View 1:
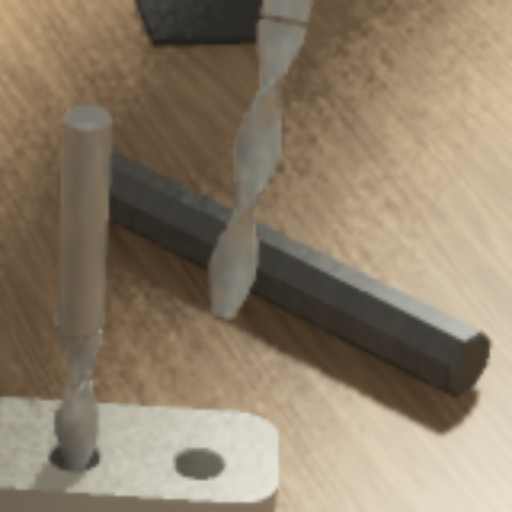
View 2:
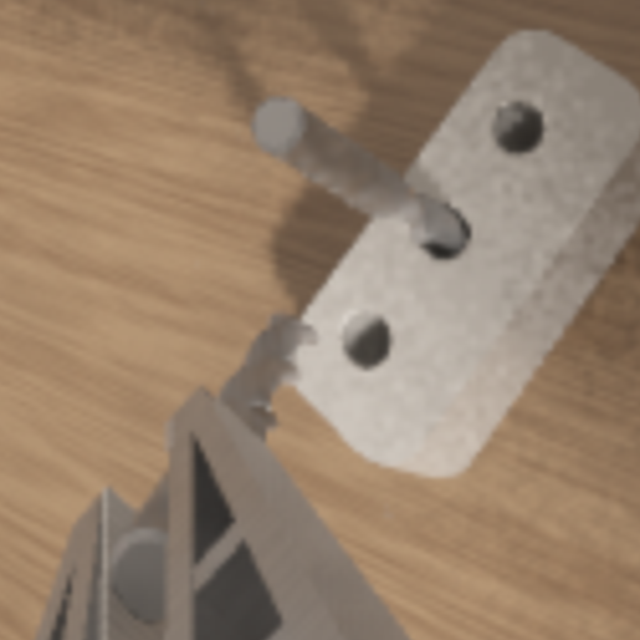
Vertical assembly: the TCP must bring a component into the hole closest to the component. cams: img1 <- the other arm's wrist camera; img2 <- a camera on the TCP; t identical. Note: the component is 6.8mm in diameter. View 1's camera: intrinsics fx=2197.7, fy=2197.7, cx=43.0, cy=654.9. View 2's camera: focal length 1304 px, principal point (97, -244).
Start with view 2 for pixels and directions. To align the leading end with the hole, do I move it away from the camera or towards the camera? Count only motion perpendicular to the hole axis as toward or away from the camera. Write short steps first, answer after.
View 2: leading end at (294, 328), hole at (365, 338)
View 1: leading end at (223, 315), hole at (198, 463)
Let g be the gap along the axis, d the offset away from view 2's camera, and s the offset downward in view 2
s ≈ 2.4 mm
In view 2 it looks 8.6 mm out along the axis: 0.39 g + 0.92 d - 0.01 s = 8.6
In view 1 it looks 21.5 mm out along the axis: 0.82 g - 0.54 d + 0.21 s = 21.5
Solving: g = 24.8 mm, d = -1.2 mm
Final answer: Away

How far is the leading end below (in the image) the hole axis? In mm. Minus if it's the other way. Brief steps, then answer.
Leading end at (294, 328), hole at (365, 338)
Gap along the axis ≈ 24.9 mm
Pushed straight in, it lands at (368, 358)
Its miss has a component of 17.4 px down in the image
Scale that way ≈ 7.37 px/mm
Offset = 17.4 / 7.37 = 2.4 mm
Final answer: +2.4

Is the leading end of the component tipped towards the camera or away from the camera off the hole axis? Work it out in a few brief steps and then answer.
Leading end at (294, 328)
50 mm back along its center line: (217, 463)
If it were straight, that would be at (89, 245)
The difference has a component of 164.2 px towards the camera
At about 9.0 px/mm, that's 164.2 / 9.0 = 18.2 mm
Its back end leans asin(18.2 / 50) = 21° that way, so its leading end points away from the camera
Final answer: Away

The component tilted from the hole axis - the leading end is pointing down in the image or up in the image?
Up
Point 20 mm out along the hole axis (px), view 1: (208, 351)
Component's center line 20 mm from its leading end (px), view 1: (251, 176)
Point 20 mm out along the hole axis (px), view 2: (307, 313)
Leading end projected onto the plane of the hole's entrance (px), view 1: (210, 456)
